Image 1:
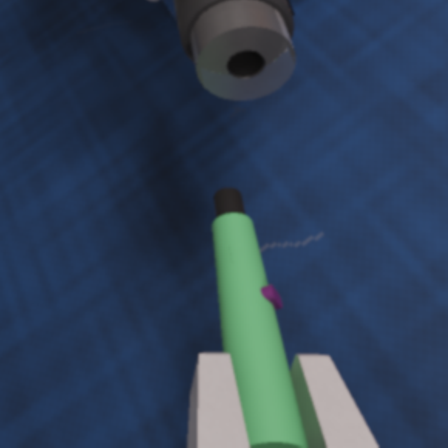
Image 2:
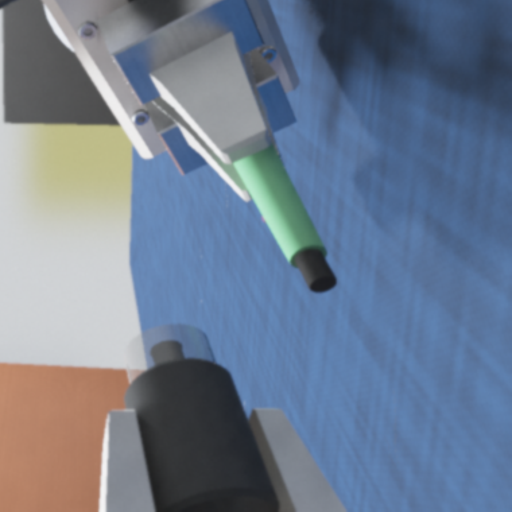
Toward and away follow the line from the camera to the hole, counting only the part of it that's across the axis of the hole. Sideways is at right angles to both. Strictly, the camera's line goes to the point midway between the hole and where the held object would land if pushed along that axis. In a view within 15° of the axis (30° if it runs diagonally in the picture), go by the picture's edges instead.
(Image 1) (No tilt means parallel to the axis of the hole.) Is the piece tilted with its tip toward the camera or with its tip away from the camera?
It's tilted 2° with its tip toward the camera.

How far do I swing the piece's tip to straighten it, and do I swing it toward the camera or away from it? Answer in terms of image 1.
2°, away from the camera

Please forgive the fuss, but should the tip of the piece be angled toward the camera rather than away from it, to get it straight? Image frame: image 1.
No

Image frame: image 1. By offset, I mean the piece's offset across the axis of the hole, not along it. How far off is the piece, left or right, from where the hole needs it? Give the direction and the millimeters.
7.2 mm left

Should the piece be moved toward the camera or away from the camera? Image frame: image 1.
toward the camera

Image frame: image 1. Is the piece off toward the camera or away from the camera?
away from the camera

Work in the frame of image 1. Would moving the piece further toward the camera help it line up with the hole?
Yes

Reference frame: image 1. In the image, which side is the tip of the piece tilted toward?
Right

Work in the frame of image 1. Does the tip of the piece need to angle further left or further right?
Further left

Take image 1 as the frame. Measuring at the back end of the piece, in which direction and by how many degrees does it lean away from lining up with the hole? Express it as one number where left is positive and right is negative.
+2°
